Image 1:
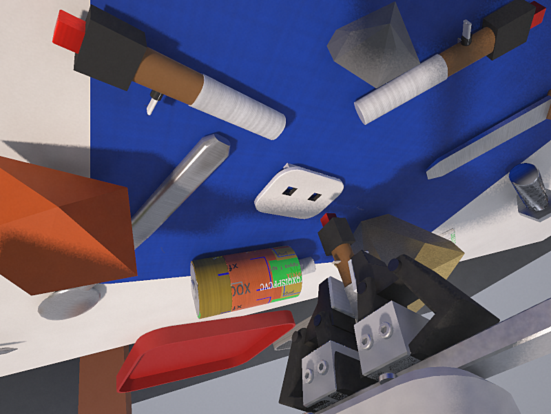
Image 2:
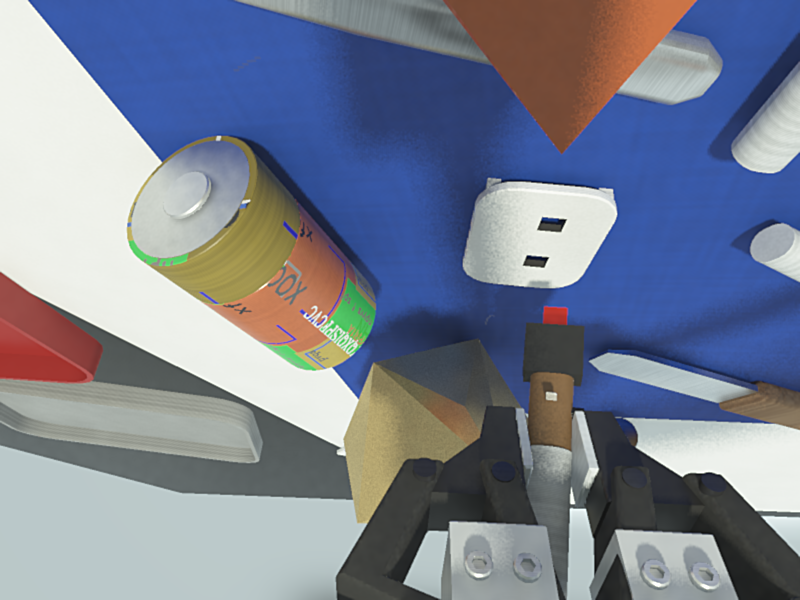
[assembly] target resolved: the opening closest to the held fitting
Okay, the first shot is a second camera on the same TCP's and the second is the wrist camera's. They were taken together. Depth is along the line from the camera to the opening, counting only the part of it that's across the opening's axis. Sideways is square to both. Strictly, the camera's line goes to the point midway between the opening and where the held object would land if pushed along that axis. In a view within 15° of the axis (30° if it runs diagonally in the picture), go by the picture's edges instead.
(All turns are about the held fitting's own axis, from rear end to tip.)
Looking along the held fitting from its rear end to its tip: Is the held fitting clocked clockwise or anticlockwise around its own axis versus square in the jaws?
anticlockwise

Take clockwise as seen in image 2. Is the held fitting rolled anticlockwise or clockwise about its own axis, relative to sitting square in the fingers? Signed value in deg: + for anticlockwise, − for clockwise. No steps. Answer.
12

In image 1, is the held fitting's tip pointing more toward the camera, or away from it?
away

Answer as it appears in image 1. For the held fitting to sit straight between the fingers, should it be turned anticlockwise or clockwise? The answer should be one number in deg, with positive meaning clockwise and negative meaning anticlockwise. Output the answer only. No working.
12

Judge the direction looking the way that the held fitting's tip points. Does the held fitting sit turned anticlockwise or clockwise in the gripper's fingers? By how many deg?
12° anticlockwise
